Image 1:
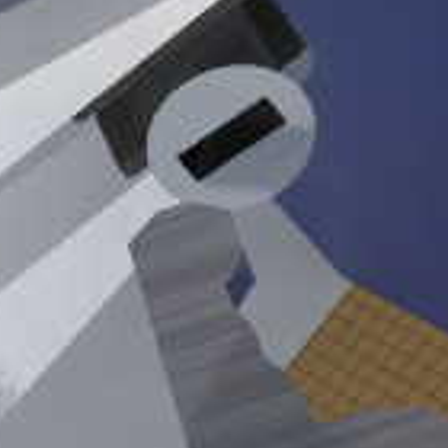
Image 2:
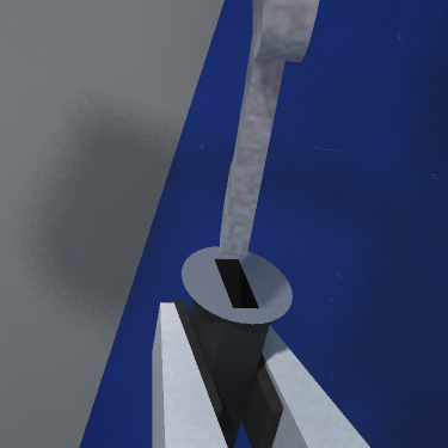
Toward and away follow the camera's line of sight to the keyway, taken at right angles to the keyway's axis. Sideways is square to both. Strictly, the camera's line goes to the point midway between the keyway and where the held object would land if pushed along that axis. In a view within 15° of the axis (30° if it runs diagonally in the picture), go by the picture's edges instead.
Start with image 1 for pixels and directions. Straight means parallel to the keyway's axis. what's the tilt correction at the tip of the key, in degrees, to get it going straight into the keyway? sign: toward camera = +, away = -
+3°
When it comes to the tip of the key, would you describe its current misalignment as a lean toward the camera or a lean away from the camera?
Away
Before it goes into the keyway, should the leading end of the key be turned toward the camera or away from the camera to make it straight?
toward
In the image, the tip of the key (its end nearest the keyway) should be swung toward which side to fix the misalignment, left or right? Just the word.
left
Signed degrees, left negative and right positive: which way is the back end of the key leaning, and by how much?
-2°
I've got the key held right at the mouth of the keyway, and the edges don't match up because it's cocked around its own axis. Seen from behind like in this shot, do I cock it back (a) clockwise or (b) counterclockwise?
b
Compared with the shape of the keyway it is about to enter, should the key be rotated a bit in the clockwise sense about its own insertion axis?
No
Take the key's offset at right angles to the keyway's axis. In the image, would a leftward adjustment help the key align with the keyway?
No
